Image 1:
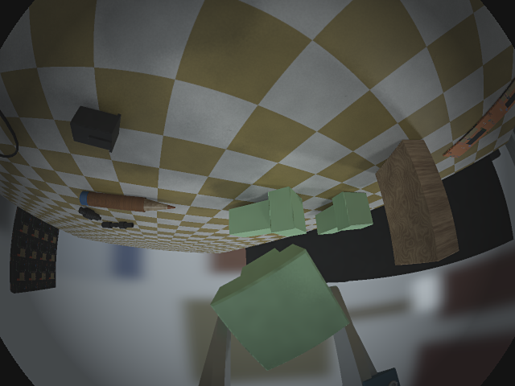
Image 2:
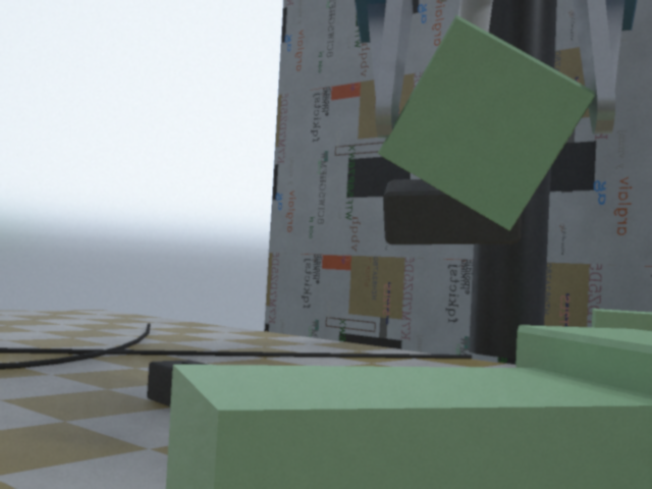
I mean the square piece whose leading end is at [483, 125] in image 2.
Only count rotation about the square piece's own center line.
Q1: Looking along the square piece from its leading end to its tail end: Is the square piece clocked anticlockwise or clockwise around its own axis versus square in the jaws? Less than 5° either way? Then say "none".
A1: clockwise
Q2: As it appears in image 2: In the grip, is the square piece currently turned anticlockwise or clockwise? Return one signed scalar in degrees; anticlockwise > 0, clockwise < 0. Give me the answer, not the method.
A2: -31
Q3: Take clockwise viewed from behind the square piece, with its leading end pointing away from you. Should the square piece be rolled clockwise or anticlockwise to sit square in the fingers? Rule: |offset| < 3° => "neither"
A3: clockwise
